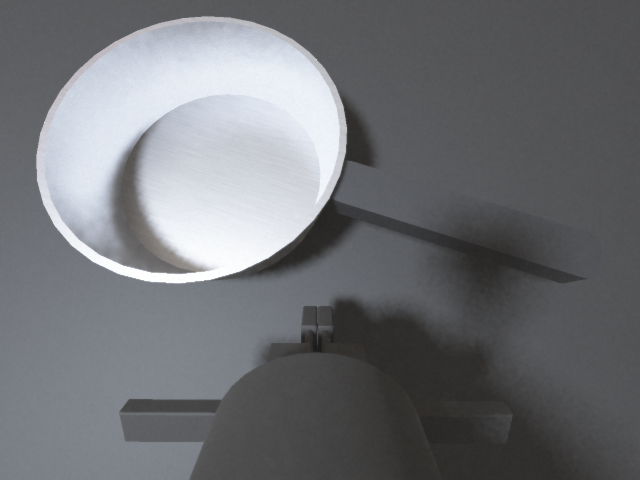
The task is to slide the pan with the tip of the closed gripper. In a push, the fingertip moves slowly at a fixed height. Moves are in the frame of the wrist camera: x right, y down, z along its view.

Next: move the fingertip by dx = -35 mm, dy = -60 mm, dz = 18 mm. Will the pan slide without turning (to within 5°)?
Yes

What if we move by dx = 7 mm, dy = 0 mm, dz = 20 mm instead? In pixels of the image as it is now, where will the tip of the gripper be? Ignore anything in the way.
[330, 320]

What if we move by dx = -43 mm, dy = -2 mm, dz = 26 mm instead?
[239, 314]

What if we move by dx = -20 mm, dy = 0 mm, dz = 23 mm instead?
[280, 318]
